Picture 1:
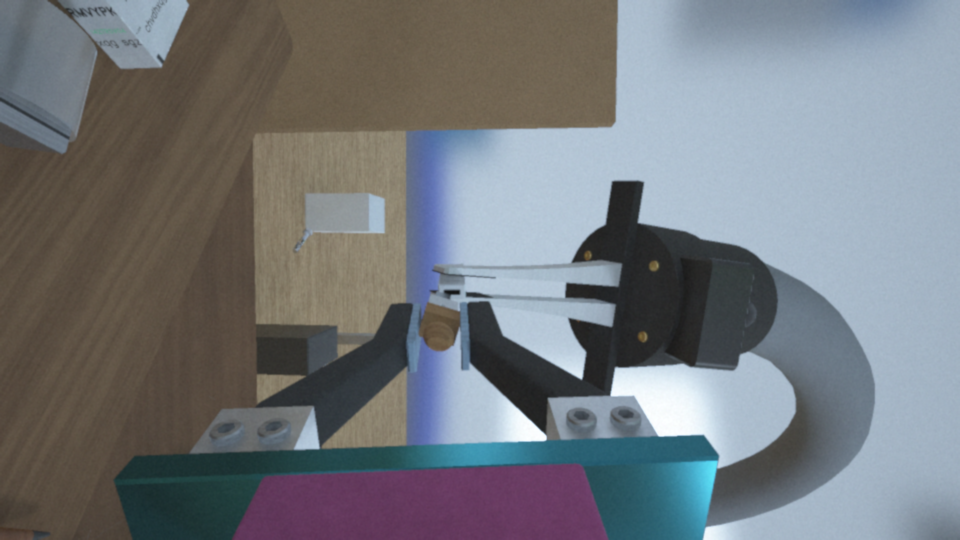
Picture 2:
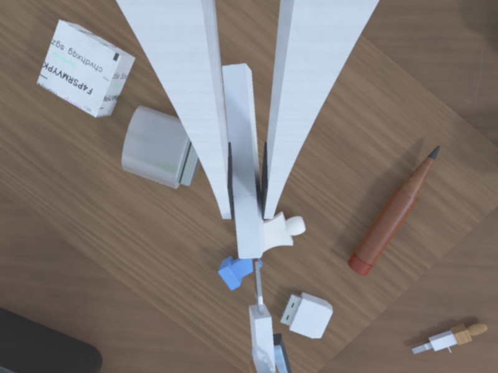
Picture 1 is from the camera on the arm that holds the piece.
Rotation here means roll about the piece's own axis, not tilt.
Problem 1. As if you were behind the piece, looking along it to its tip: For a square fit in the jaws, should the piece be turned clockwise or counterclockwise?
counterclockwise

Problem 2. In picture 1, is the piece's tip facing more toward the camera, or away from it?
away
